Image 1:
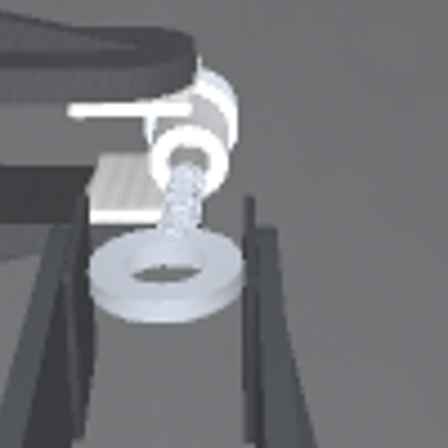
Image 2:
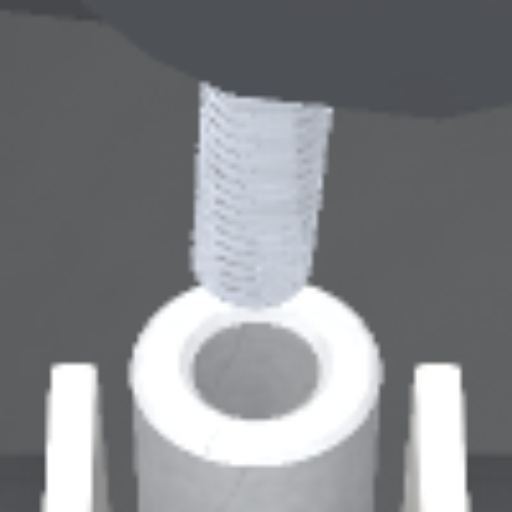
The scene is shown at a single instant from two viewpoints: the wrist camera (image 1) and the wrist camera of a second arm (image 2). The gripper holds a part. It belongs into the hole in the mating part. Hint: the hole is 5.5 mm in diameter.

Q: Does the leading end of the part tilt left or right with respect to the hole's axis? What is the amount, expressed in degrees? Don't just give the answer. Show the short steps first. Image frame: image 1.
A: Leading end at (187, 179)
30 mm back along its center line: (161, 293)
If it were straight, that would be at (180, 279)
The difference has a component of 18.2 px left
At about 9.06 px/mm, that's 18.2 / 9.06 = 2.0 mm
Its back end leans asin(2.0 / 30) = 4° that way, so its leading end points right
Answer: Right, 4°

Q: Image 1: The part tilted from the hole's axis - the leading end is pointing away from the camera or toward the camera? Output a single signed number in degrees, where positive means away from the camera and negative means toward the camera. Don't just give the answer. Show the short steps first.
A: If it were straight, the part would be seen about 22° from end-on
It's seen about 26° from end-on
Its back end leans 26 - 22 = 4° away from the camera, so its leading end points toward the camera
Answer: -4
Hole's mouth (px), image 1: (188, 164)
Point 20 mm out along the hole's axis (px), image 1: (184, 223)
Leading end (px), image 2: (251, 264)
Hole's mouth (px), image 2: (256, 362)
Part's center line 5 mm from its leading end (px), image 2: (259, 183)
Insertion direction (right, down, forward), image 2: [0.00, 0.56, 0.83]
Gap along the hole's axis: 6.0 mm
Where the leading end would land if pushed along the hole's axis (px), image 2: (252, 360)
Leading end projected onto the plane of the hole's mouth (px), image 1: (189, 163)

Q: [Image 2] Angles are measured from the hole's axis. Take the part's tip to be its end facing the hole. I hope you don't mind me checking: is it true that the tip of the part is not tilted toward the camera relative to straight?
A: Yes

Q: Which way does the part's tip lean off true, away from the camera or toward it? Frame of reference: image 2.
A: Away
